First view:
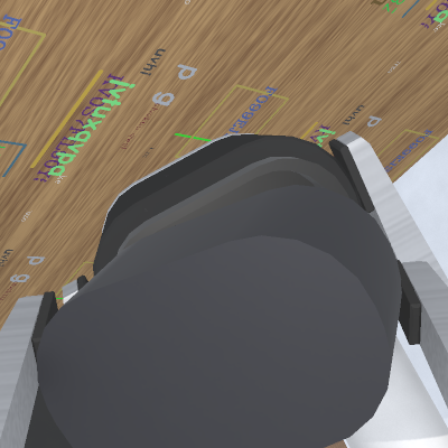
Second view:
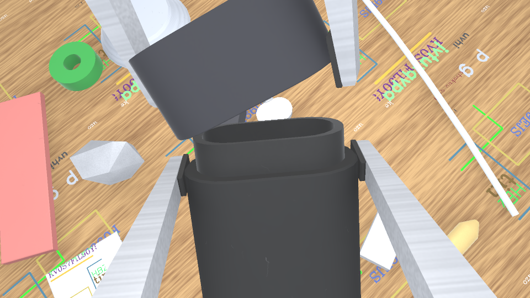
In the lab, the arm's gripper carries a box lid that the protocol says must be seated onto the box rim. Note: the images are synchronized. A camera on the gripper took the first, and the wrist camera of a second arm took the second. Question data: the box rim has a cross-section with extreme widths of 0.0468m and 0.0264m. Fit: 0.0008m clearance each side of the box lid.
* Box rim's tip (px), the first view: [236, 260]
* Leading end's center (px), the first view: [243, 300]
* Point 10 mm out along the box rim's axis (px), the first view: [244, 269]
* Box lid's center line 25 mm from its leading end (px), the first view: [203, 368]
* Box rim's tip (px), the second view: [267, 129]
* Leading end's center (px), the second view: [256, 95]
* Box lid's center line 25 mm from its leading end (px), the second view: [212, 17]
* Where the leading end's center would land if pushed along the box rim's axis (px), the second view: [259, 133]
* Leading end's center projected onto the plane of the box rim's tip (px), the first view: [235, 287]
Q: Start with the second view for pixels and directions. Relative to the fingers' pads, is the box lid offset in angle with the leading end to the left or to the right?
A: Right
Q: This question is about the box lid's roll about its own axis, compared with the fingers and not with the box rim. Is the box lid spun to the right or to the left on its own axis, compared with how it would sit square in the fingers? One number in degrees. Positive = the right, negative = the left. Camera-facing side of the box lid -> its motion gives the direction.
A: 20
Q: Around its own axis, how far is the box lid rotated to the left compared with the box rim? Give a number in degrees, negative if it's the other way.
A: 4
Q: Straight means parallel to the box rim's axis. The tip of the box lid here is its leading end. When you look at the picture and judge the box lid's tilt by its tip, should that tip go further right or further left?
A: The tip should go further left.
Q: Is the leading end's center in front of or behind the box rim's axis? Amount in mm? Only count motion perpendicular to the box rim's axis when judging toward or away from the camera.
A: In front, 4.3 mm
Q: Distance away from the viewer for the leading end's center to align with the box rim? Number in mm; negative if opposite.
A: 4.3
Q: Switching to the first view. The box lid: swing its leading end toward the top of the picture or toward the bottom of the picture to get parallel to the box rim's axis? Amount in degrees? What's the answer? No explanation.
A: Down, 11 degrees
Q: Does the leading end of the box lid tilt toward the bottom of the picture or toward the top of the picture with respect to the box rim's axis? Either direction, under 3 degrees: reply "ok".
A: Up
